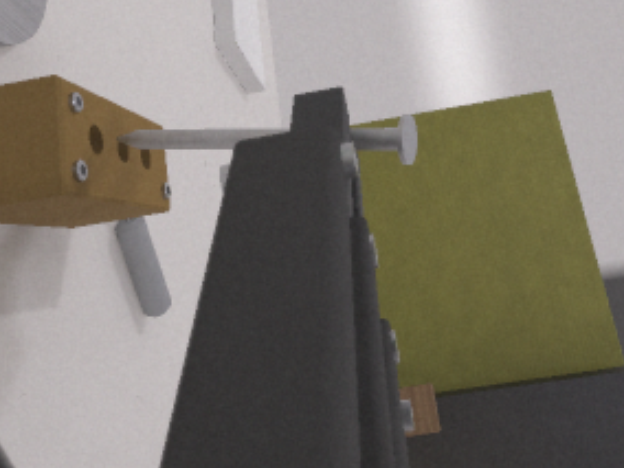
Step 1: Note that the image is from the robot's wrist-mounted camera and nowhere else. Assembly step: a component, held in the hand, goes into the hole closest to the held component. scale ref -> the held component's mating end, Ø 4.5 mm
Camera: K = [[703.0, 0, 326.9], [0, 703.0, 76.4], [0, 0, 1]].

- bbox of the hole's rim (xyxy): [89, 124, 103, 155]
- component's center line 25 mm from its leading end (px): [207, 139]
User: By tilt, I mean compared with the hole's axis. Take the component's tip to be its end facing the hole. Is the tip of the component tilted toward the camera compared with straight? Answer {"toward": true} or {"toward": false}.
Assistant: {"toward": false}
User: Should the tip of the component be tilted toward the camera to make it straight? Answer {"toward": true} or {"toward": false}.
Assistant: {"toward": true}
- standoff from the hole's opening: 5.6 mm
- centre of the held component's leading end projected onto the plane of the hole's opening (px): [94, 143]
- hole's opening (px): [96, 139]
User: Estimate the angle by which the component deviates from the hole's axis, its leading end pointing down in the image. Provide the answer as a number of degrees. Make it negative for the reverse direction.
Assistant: -8
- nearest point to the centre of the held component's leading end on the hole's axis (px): [118, 135]
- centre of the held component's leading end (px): [116, 139]
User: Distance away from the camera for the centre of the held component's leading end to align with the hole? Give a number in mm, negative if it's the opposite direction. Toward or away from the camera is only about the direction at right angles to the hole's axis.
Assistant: 1.5
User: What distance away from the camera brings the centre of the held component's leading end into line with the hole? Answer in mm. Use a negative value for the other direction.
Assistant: 1.5
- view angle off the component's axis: 49°
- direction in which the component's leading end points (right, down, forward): [-0.91, 0.04, 0.41]
